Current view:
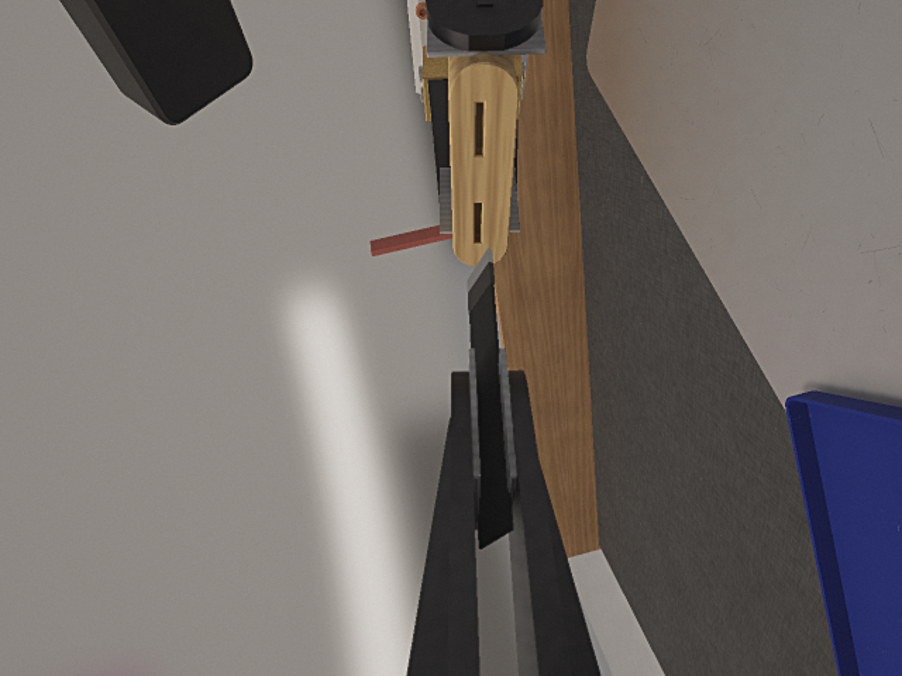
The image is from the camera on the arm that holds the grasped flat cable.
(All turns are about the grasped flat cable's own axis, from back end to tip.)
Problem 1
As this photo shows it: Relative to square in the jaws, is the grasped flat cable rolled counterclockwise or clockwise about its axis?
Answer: Clockwise
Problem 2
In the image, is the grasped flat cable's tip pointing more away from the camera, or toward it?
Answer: Away
